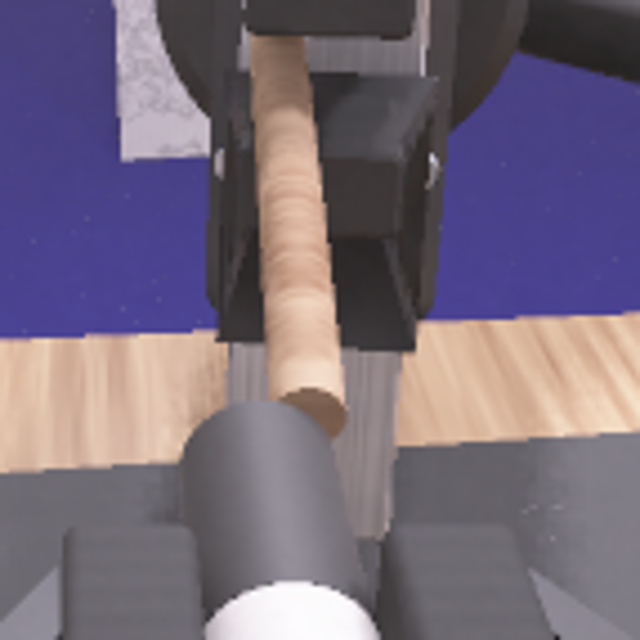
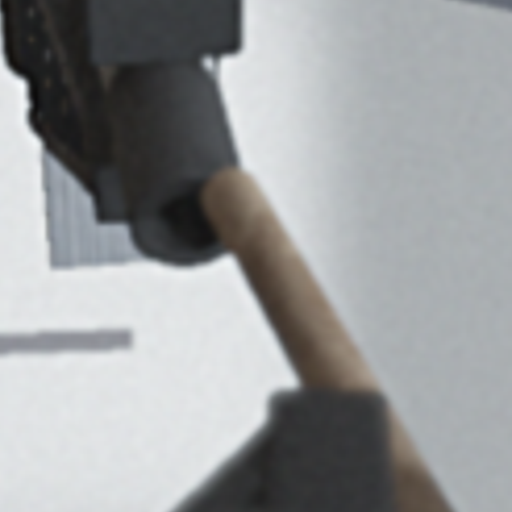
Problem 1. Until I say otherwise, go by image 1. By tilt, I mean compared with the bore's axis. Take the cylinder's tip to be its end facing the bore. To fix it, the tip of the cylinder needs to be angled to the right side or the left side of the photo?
It needs to be angled to the right side.

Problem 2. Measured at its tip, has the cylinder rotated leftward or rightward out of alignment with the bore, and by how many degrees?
Leftward, 5°

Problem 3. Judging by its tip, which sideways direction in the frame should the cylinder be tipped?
Right

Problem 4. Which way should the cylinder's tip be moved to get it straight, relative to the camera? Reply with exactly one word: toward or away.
toward

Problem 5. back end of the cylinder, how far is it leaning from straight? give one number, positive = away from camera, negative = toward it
-8°

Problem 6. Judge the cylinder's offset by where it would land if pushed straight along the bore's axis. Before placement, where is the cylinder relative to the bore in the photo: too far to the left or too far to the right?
It's too far to the right.

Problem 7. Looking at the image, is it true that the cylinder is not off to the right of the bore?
No

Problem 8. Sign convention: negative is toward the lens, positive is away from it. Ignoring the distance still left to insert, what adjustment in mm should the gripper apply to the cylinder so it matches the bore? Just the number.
2
